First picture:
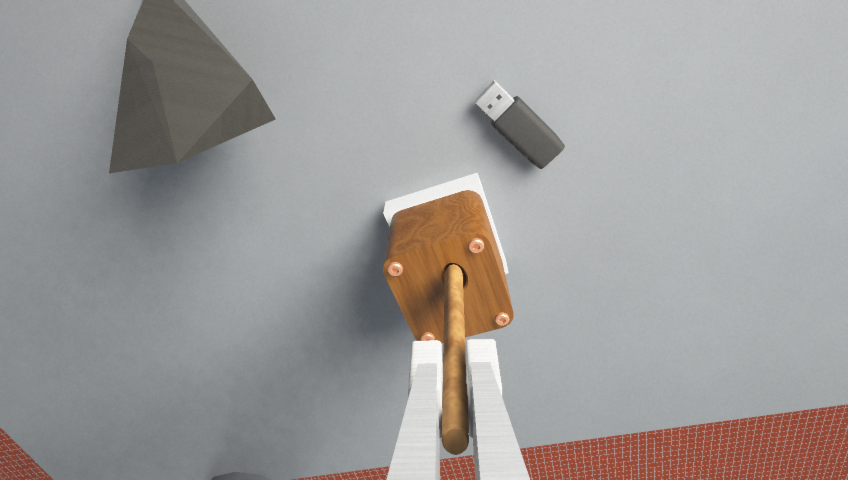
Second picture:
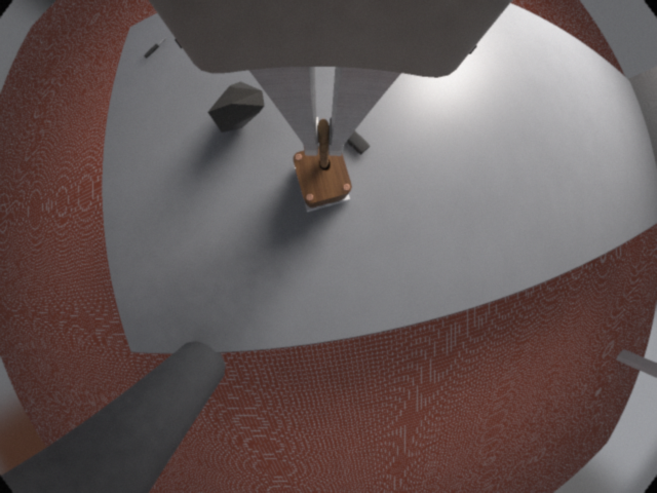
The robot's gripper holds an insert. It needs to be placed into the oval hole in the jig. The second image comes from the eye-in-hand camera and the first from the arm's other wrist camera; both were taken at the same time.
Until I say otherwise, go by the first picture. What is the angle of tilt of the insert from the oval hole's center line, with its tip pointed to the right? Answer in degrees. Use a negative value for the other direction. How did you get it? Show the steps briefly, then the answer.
Tip at [453, 276]
50 mm back along its center line: [454, 367]
If it were straight, that would be at [458, 366]
The difference has a component of 4.1 px to the left
At about 3.16 px/mm, that's 4.1 / 3.16 = 1.3 mm
Its tail end leans asin(1.3 / 50) = 1° that way, so its tip points to the right
Answer: 1
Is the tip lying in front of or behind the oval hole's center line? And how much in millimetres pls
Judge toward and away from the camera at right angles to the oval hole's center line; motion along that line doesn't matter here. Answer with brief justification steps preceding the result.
The first picture: tip at [453, 276], oval hole at [454, 277]
The second picture: tip at [324, 161], oval hole at [324, 163]
Let g be the gap along the axis, d the offset away from the first picture's camera, and s the offset to the right in the first picture
s ≈ -0.5 mm
In the first picture it looks -0.6 mm out along the axis: 0.57 g + 0.82 d = -0.6
In the second picture it looks 1.9 mm out along the axis: 0.28 g - 0.96 d + 0.07 s = 1.9
Solving: g = 1.3 mm, d = -1.6 mm
Answer: 1.6 mm in front
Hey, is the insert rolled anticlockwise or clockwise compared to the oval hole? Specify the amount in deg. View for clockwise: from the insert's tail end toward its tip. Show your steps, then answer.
Across its tip, its midline runs from [445, 276] to [461, 276]
Matched to the oval hole, that would run from [446, 278] to [461, 274]
So it's rolled about 17° clockwise
Answer: 17° clockwise
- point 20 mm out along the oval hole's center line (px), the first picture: [456, 308]
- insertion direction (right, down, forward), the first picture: [0.01, -0.51, 0.86]
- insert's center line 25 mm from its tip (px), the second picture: [323, 153]
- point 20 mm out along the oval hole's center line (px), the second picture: [325, 156]
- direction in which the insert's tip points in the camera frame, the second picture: [-0.01, -0.06, 1.00]
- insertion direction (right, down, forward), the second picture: [-0.04, -0.05, 1.00]
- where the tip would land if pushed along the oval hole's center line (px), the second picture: [324, 161]
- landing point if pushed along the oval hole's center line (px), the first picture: [453, 274]
